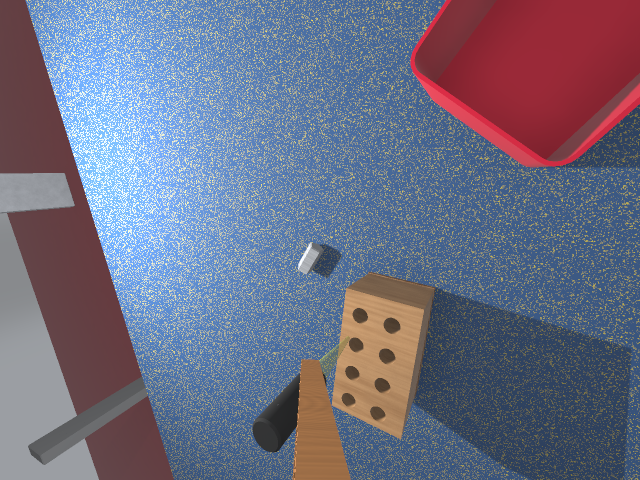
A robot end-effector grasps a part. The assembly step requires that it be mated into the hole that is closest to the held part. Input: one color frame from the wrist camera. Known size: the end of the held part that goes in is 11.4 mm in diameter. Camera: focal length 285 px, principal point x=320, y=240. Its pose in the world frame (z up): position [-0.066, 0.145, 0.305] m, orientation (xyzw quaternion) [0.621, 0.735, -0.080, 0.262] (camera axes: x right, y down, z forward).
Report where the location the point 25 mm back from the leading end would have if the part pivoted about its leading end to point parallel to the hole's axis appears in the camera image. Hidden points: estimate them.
x=334, y=352

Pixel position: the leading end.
x=348, y=337

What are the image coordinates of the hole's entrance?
x=360, y=315

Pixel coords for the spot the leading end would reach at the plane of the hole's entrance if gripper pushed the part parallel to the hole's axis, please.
x=366, y=318

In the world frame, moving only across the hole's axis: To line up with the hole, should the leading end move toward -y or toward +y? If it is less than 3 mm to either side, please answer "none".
-y

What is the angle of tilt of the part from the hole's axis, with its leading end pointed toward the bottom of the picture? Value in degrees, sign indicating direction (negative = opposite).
-2

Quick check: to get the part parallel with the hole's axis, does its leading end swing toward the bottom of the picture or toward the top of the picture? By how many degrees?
2° down

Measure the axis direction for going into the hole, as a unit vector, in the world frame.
[0.10, 0.00, -1.00]

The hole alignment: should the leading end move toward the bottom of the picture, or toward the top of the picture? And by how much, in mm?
1.1 mm up

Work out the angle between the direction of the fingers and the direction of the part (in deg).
31

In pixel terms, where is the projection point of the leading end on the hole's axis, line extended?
x=341, y=334

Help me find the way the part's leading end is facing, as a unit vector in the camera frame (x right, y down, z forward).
[0.47, -0.15, 0.87]

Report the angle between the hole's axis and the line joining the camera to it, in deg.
30
